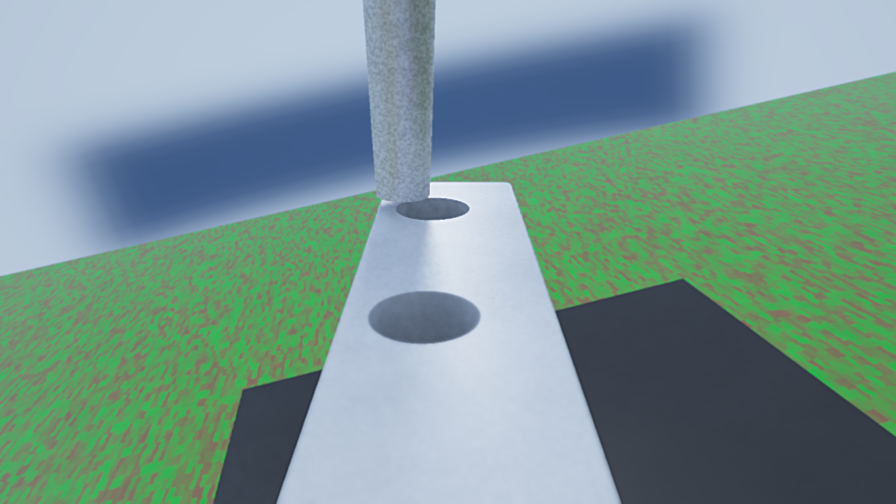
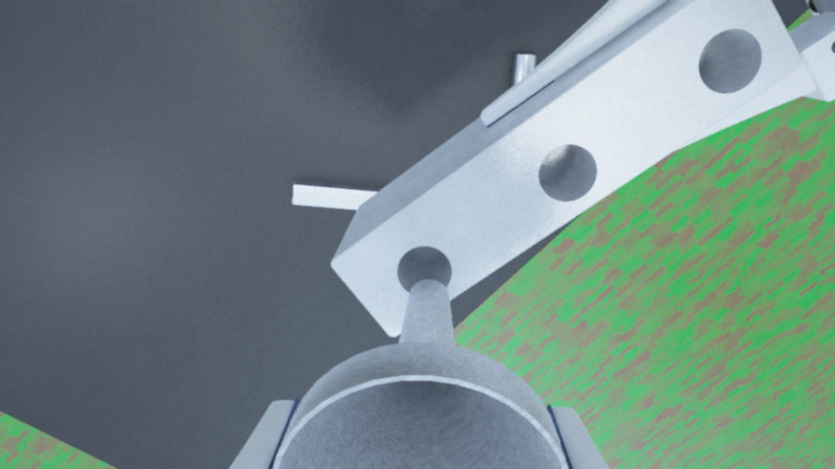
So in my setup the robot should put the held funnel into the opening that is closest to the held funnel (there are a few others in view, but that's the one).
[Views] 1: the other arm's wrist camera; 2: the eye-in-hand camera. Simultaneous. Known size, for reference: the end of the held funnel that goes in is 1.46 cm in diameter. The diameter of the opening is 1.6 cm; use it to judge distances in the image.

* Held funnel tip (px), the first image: (403, 194)
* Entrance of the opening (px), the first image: (432, 208)
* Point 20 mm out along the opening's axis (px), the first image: (431, 114)
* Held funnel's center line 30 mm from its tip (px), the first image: (400, 50)
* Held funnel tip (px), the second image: (428, 297)
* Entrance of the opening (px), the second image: (424, 272)
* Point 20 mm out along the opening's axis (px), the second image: (423, 299)
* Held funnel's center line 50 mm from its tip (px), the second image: (425, 392)
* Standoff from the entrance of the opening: 0.0021 m
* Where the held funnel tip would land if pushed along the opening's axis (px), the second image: (428, 294)
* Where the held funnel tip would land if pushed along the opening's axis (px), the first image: (403, 203)
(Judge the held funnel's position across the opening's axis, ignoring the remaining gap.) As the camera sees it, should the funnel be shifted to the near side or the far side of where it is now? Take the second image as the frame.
the near side
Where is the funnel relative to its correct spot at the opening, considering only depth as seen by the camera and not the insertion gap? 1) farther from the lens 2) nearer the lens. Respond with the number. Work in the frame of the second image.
1
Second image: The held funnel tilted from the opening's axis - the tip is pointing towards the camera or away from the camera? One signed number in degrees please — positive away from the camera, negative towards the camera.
0
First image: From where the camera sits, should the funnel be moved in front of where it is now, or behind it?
in front
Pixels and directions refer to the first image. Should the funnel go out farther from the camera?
No
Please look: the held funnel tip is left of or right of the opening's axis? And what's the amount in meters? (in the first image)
Left, 0.0064 m
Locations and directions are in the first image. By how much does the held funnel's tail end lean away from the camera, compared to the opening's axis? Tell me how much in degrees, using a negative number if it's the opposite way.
1
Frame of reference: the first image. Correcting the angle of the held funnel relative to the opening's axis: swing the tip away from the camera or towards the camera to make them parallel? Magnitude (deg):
Away, 1°
